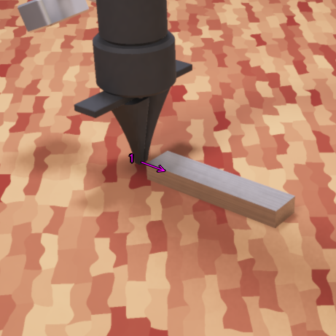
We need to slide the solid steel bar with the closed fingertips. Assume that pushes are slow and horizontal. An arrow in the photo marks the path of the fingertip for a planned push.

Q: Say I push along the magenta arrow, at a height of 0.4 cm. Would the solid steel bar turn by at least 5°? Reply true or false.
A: false
